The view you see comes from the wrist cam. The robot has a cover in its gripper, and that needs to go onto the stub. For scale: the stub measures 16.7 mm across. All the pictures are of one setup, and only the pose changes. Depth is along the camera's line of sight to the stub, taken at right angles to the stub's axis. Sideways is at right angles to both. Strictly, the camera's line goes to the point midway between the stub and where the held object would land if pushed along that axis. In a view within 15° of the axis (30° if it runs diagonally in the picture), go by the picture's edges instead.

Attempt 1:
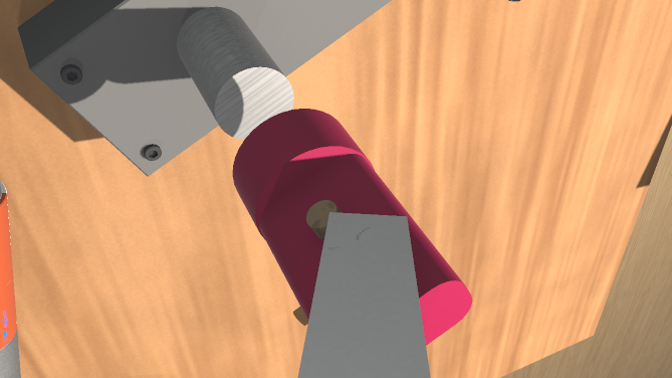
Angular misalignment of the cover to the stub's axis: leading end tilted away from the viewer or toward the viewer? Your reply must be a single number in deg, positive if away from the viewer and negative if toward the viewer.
0
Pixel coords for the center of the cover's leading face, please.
[292, 162]
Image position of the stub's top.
[255, 104]

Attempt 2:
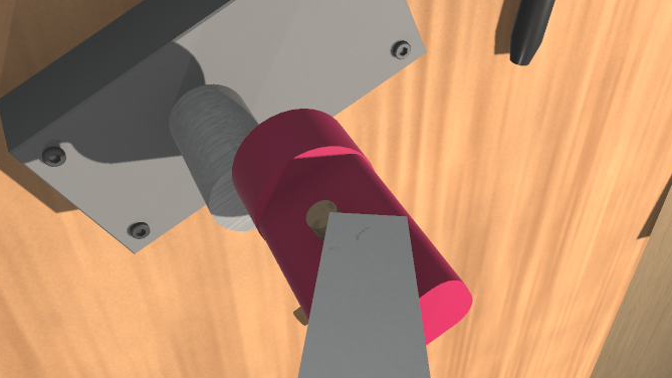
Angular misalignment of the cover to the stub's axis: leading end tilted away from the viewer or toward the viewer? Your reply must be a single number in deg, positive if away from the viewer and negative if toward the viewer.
0
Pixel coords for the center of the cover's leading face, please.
[291, 162]
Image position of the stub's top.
[252, 196]

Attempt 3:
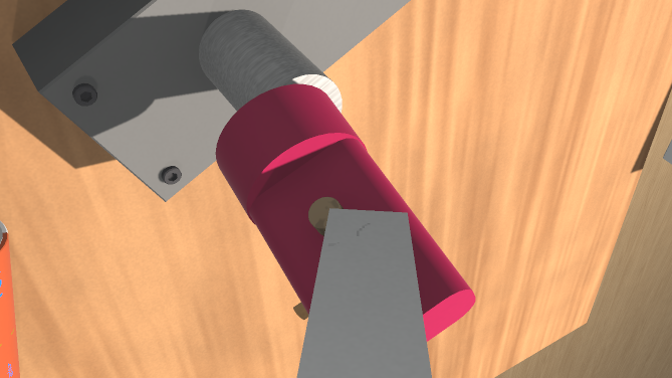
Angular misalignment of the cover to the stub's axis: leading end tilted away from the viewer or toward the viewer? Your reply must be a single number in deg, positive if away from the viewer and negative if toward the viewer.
-9
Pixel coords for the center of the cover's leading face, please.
[276, 135]
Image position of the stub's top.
[302, 116]

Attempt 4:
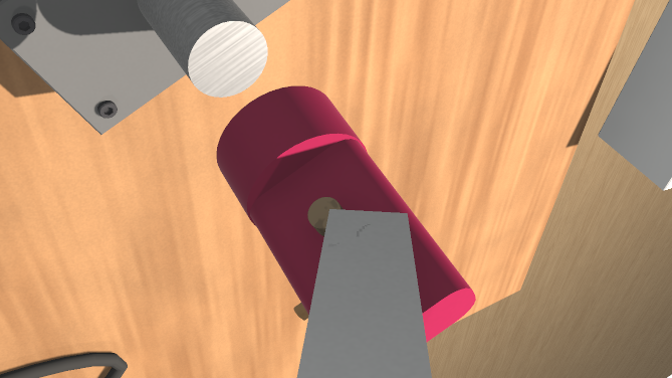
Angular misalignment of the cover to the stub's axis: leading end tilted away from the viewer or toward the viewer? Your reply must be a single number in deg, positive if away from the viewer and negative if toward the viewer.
-5
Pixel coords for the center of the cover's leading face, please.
[276, 137]
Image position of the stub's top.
[229, 60]

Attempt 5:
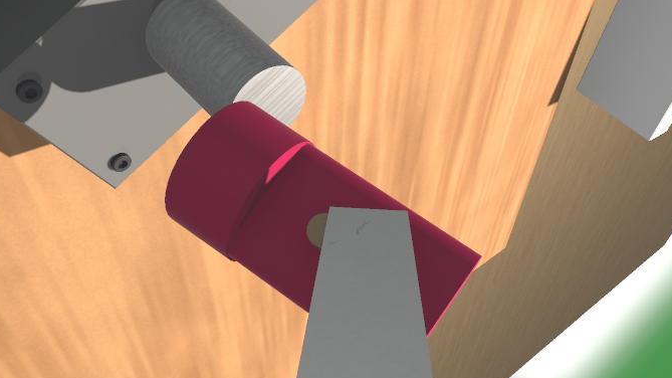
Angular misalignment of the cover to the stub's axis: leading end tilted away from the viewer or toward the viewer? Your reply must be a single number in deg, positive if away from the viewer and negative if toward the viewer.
-16
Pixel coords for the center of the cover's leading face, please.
[213, 161]
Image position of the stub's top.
[268, 107]

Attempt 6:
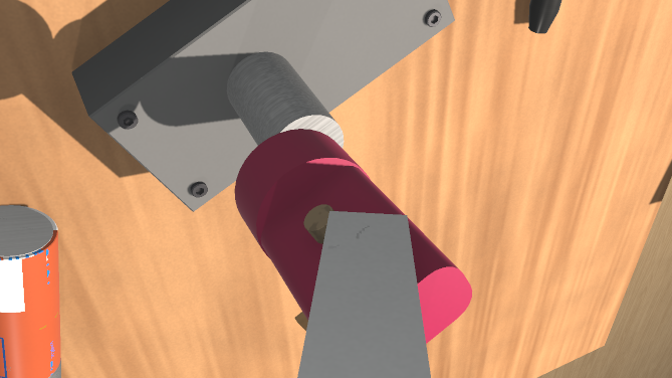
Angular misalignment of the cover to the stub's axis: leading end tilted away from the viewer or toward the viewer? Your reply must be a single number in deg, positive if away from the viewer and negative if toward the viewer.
8
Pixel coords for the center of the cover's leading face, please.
[292, 184]
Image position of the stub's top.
[307, 149]

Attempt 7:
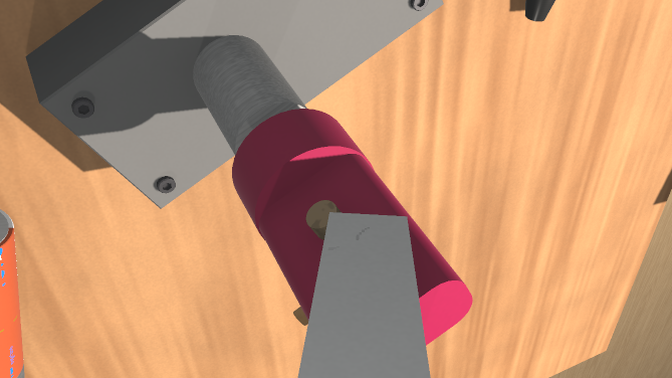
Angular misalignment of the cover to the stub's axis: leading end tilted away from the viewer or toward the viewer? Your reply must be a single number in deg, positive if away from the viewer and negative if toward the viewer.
0
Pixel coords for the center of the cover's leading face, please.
[291, 162]
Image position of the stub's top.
[277, 141]

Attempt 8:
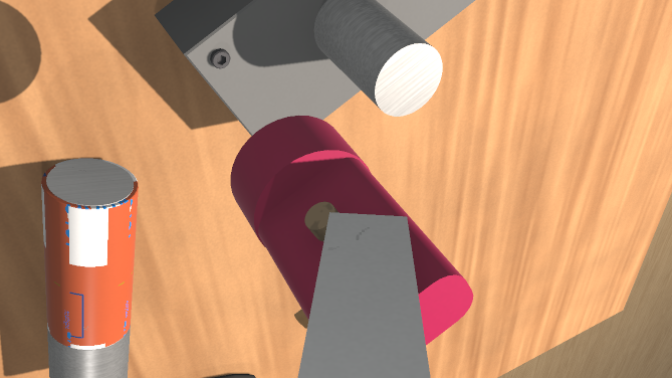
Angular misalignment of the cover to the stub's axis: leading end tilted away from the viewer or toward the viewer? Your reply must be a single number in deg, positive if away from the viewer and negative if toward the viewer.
4
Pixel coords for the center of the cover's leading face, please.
[289, 169]
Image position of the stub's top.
[409, 81]
